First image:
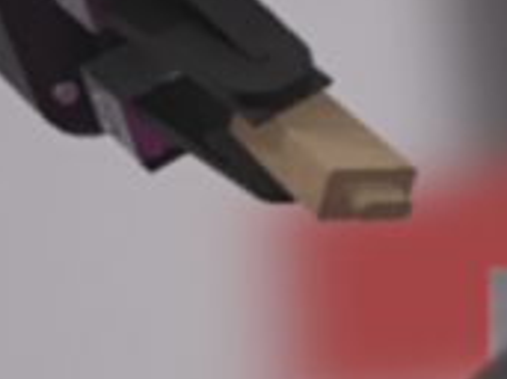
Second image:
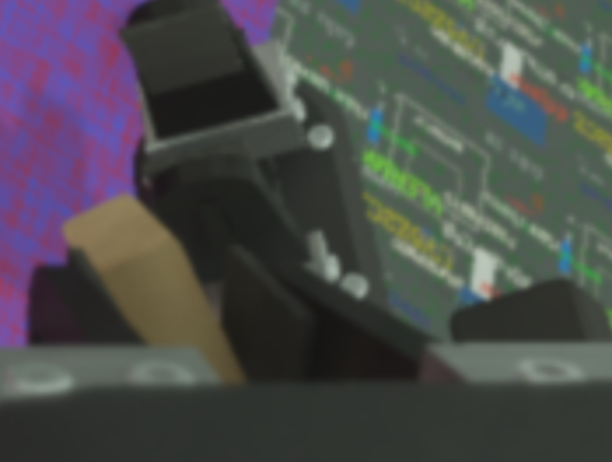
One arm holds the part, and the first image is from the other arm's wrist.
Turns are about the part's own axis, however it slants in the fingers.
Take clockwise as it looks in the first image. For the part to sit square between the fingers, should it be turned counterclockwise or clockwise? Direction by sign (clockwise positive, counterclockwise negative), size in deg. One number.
-28
